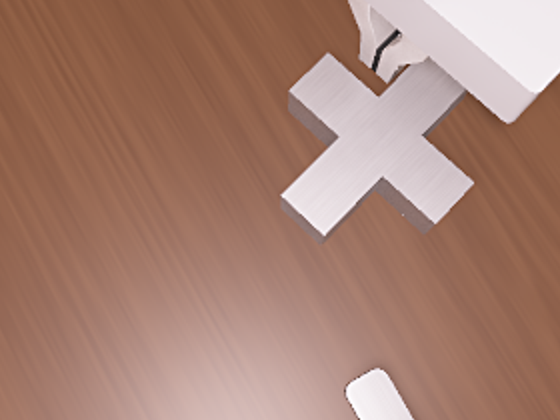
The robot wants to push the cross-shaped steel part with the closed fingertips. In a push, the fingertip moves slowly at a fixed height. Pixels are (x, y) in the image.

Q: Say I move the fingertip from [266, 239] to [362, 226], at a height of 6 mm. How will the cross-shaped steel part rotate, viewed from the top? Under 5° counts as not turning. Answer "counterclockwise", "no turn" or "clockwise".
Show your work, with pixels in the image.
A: In the image, it goes mostly right.
The center of mass is at [376, 145]. Projected to the push's height, it's at [375, 149].
The push's line passes below the center of mass.
Pushing right, below the center of mass, turns it counterclockwise.
Answer: counterclockwise
